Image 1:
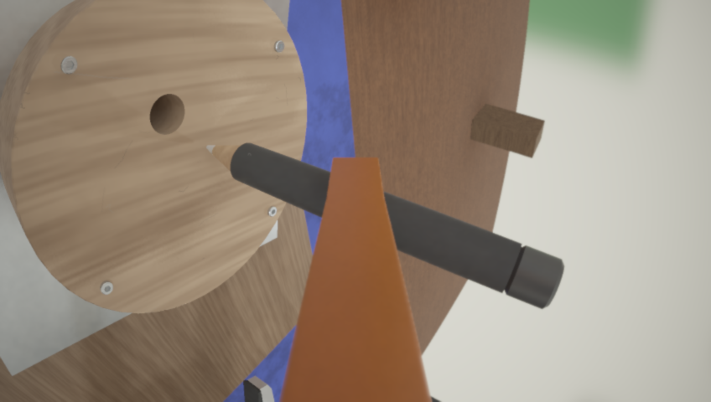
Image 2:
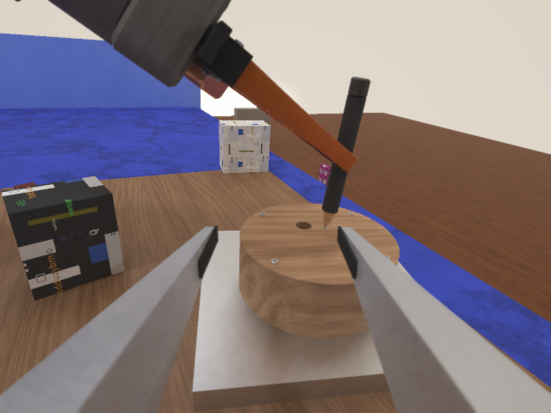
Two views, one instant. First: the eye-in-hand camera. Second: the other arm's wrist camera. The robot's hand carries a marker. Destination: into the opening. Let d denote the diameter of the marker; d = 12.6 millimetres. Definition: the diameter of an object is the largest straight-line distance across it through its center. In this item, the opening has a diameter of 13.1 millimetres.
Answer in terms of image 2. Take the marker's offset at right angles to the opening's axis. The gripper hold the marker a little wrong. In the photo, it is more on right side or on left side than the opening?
Right side
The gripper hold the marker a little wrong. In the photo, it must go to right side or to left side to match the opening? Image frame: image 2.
Left side
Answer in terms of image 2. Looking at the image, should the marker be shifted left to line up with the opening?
Yes
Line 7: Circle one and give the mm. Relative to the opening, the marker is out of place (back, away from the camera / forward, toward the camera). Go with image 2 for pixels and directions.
Forward, toward the camera, 8.6 mm
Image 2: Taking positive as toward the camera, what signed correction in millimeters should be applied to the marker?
-8.6 mm
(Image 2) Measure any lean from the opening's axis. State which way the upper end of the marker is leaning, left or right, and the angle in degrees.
Right, 5 degrees
